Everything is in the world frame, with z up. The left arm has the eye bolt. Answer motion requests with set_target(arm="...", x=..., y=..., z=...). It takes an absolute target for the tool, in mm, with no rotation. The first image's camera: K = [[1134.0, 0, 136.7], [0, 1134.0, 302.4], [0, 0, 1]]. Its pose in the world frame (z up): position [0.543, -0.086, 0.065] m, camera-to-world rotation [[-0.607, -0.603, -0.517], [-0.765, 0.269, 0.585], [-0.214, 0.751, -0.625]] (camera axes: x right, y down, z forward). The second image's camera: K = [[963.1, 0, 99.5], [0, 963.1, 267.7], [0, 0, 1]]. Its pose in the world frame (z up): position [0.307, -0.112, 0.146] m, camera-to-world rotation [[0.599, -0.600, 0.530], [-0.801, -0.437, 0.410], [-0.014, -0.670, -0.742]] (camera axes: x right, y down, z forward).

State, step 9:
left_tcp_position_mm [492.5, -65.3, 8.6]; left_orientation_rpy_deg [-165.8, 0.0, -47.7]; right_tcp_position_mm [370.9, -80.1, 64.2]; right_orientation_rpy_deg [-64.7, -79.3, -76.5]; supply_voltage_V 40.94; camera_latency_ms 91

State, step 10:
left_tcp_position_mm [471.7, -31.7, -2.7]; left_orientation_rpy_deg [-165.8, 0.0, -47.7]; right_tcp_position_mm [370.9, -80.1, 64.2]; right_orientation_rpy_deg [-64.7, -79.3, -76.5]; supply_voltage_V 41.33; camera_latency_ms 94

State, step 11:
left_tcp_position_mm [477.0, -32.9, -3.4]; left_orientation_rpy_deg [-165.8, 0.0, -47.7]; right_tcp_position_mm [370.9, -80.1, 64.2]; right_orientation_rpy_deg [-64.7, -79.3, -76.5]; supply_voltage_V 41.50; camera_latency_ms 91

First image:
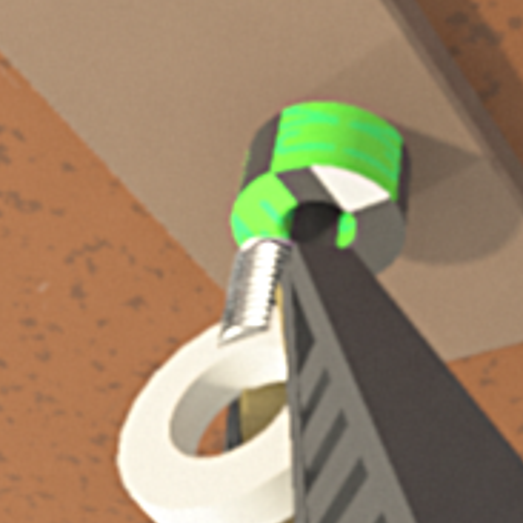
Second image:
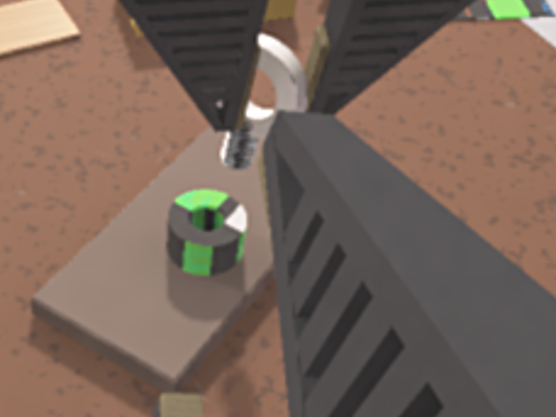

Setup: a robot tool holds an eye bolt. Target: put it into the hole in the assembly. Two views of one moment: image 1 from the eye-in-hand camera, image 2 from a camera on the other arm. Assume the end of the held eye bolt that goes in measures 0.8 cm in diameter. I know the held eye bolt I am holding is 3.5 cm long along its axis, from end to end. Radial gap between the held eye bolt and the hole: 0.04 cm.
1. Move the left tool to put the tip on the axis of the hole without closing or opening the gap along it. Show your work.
Now at [477.0, -32.9, -3.4]
Move by [-9.1, 1.7, 0.0]
x: 477.0 - 9.1 = 467.9
y: -32.9 + 1.7 = -31.2
z: -3.4 + 0.0 = -3.4
=> set_target(arm="left", x=467.9, y=-31.2, z=-3.4)
